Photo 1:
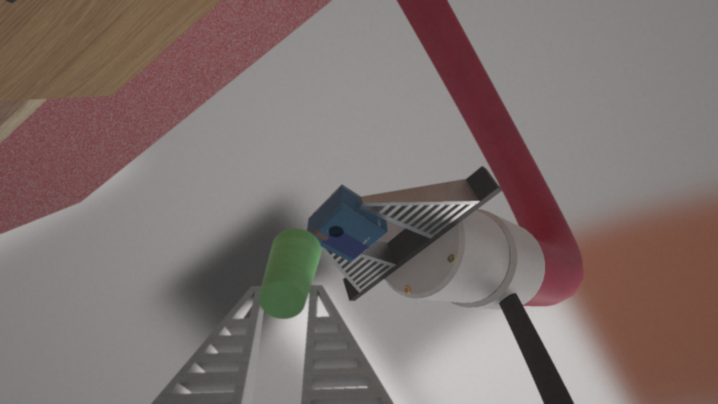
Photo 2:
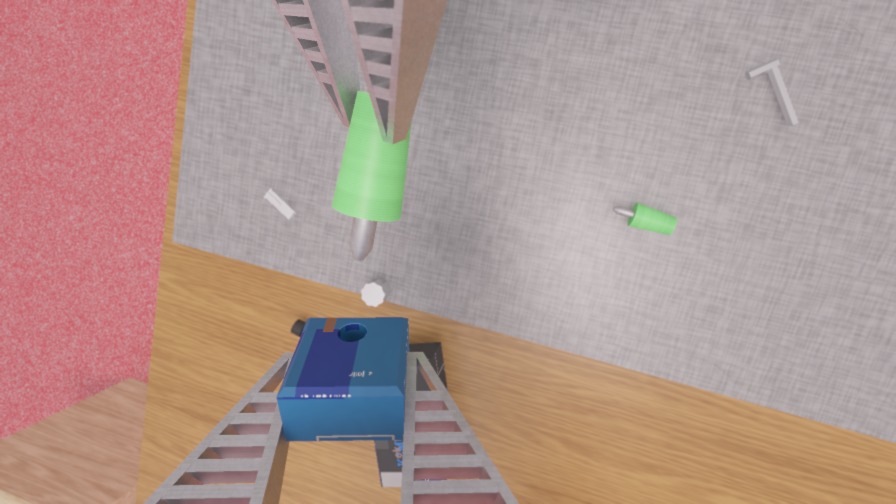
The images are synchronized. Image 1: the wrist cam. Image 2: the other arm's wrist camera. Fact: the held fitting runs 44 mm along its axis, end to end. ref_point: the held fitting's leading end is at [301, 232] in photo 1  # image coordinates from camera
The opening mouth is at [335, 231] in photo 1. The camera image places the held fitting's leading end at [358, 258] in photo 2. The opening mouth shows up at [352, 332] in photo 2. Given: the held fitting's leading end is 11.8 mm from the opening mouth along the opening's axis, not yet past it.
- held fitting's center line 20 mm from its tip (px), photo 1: [294, 258]
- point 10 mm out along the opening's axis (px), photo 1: [335, 247]
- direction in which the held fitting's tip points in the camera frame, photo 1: [-0.02, -0.40, 0.92]
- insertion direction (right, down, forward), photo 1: [-0.03, -0.63, 0.78]
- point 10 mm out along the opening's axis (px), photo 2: [349, 300]
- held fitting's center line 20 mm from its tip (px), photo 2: [370, 189]
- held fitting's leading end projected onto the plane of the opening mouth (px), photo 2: [361, 293]
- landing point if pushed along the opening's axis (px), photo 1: [304, 213]
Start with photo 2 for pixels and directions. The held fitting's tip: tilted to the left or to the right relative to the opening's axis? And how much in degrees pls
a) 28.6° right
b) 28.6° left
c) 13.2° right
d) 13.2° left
d
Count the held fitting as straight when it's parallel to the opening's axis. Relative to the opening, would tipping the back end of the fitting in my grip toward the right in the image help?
No
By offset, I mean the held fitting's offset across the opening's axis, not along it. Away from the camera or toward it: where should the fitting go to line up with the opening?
Toward it
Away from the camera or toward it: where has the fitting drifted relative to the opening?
Away from it
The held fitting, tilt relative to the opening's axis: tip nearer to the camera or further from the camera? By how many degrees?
nearer, 8.2°
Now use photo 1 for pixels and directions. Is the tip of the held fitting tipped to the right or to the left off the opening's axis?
right
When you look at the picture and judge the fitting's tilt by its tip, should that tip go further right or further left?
The tip should go further left.
